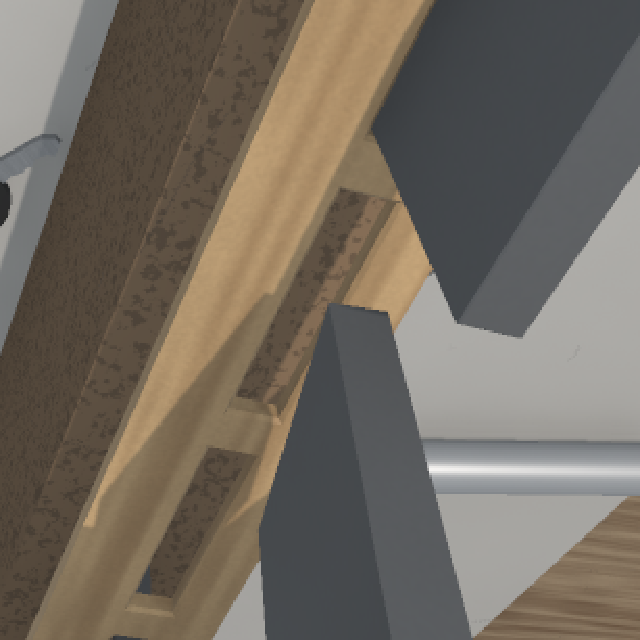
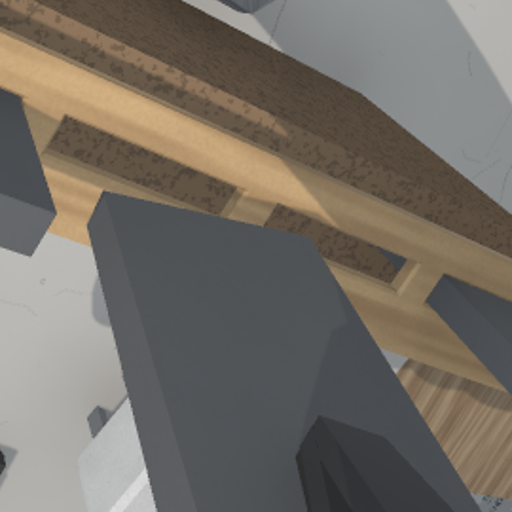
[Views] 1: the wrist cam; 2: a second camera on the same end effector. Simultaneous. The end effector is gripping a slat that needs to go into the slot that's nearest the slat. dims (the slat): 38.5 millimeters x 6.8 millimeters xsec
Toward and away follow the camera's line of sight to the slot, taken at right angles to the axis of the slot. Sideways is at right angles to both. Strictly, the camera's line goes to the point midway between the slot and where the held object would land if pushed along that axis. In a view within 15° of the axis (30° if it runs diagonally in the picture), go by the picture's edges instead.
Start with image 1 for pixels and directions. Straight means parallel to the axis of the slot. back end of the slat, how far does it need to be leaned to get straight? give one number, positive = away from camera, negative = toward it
+4°

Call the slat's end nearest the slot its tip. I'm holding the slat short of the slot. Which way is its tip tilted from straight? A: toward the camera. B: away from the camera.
B

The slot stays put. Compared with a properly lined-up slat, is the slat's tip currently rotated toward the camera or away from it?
The tip is rotated 4° away from the camera.

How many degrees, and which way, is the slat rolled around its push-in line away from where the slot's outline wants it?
9° counterclockwise.

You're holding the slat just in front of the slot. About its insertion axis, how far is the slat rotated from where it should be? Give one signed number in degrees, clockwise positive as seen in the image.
-9°

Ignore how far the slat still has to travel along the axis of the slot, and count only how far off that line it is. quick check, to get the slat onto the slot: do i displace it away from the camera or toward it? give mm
toward the camera, 4.3 mm

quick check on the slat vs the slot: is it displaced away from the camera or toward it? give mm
away from the camera, 4.3 mm

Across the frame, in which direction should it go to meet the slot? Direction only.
right

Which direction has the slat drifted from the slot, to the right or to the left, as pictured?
It has drifted to the left.

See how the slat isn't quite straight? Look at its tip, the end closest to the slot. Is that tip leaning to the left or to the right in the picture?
Right

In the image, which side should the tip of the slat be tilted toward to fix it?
Left
